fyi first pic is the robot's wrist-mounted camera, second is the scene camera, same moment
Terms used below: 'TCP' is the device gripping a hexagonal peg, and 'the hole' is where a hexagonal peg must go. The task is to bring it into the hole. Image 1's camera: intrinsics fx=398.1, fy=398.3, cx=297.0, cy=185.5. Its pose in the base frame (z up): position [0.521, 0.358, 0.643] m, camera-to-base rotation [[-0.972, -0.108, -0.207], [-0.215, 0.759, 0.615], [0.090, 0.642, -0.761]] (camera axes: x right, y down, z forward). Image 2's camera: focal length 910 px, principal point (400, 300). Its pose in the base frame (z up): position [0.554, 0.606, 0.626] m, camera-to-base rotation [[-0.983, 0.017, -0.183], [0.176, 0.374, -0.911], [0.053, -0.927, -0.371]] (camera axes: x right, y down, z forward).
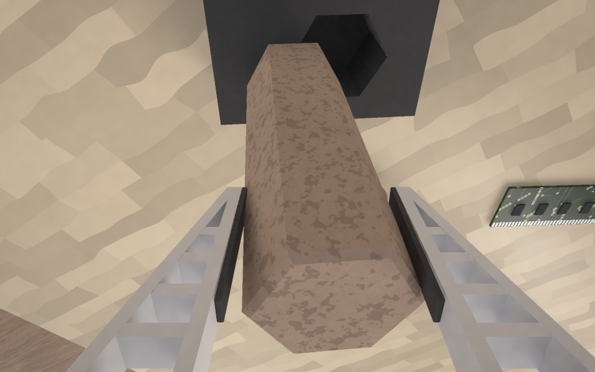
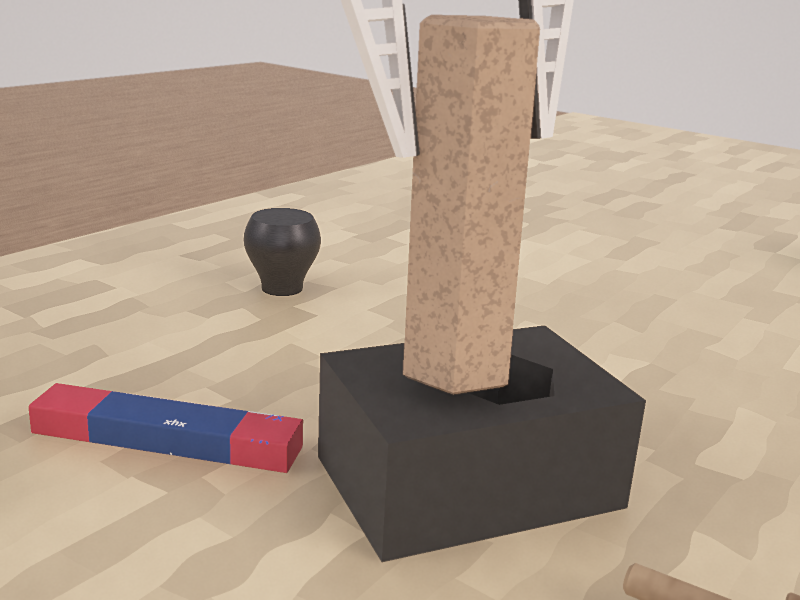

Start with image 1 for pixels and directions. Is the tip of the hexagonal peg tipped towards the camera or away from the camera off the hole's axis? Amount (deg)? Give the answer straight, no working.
1° away
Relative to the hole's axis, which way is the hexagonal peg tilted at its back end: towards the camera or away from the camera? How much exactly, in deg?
1° towards
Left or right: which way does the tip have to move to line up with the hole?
Right
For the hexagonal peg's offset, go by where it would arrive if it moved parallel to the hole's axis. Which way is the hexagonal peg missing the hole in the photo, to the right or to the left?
It's missing it to the left.
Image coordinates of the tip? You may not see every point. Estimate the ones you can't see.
(293, 82)
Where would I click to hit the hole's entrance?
(339, 58)
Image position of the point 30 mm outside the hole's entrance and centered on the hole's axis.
(359, 104)
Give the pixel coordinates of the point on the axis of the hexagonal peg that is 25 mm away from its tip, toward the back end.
(300, 121)
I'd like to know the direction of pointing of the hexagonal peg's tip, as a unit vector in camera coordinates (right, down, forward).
[-0.09, -0.62, 0.78]
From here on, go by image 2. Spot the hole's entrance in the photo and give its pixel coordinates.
(500, 376)
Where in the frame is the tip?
(456, 371)
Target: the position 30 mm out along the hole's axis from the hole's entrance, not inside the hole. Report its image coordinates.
(512, 267)
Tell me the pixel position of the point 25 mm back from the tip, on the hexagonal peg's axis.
(463, 274)
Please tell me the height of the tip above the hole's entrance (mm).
6.0
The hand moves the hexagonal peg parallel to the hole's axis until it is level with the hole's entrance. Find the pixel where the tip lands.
(455, 392)
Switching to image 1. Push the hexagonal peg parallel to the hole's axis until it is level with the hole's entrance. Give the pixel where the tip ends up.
(291, 74)
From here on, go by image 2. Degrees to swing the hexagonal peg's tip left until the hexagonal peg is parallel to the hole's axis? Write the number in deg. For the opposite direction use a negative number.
1
